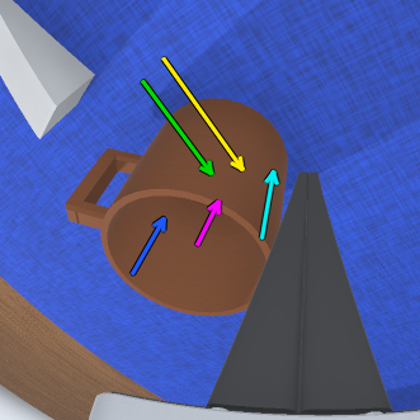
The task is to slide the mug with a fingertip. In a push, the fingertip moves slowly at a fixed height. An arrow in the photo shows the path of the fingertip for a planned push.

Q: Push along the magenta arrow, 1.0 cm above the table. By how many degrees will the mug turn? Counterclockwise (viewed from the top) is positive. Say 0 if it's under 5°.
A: 17
